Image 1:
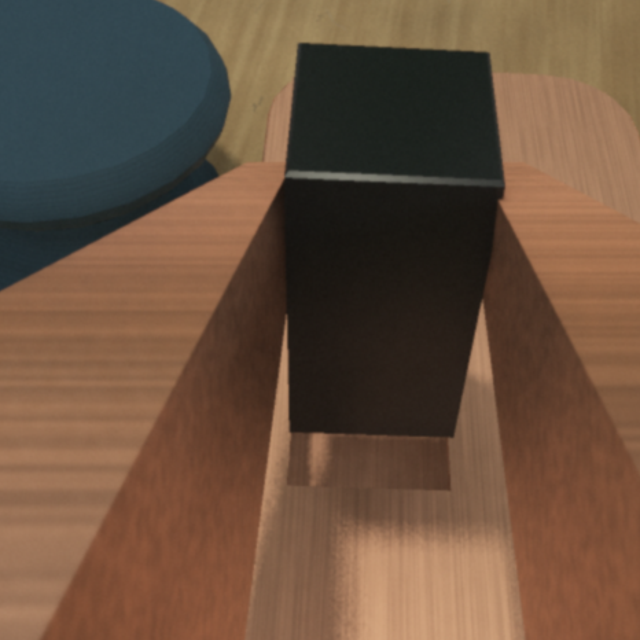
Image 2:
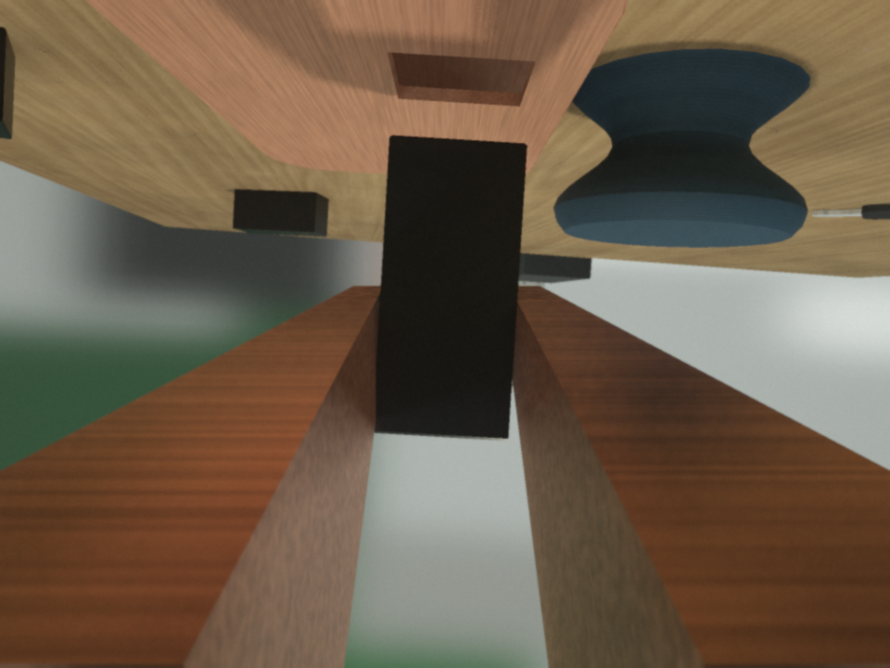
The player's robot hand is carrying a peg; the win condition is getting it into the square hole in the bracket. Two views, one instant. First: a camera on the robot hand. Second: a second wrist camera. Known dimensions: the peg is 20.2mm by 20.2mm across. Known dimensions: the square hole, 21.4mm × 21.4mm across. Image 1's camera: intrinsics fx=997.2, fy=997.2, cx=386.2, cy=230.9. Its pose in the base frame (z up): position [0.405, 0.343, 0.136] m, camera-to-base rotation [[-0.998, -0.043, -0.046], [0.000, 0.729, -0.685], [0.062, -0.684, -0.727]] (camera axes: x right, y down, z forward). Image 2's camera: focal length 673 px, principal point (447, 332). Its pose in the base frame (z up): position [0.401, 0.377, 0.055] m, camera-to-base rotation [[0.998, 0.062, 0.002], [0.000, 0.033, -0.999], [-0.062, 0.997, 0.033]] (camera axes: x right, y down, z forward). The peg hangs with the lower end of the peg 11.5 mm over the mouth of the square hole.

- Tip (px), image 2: (457, 154)

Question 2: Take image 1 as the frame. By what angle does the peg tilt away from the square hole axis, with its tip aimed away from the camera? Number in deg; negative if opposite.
0
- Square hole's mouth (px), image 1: (370, 417)
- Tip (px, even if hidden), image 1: (372, 369)
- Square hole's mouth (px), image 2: (460, 82)
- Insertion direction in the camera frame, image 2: [0.06, -1.00, -0.03]
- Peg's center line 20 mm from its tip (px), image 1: (381, 267)
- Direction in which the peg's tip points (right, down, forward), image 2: [0.06, -1.00, -0.03]
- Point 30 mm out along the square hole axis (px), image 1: (383, 276)
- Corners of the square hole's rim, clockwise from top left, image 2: (387, 52), (535, 61), (519, 106), (398, 98)

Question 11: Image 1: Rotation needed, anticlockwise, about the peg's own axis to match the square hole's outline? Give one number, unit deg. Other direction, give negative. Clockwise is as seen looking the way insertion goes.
0
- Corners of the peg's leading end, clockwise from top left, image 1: (301, 307), (443, 313), (449, 436), (292, 431)
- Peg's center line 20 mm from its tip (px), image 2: (449, 279)
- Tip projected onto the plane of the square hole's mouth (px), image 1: (368, 417)
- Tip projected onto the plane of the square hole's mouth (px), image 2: (462, 82)
